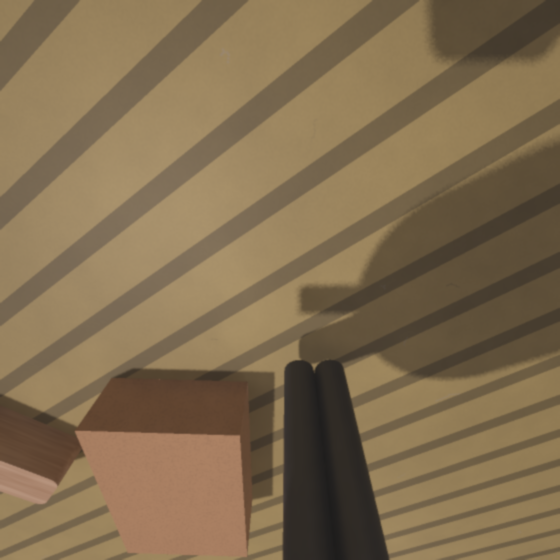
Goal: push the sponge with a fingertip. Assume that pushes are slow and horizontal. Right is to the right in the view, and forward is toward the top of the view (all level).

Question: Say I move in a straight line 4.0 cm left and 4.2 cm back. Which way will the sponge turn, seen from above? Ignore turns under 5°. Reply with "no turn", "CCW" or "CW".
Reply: CCW
